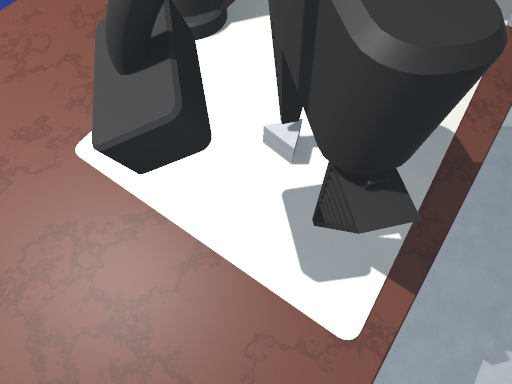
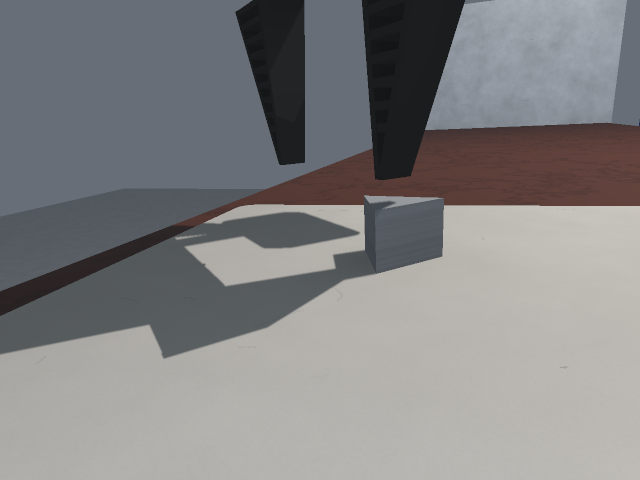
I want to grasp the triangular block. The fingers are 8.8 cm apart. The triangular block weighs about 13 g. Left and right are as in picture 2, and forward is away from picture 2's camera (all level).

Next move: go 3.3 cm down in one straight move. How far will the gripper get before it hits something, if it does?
About 1.0 cm
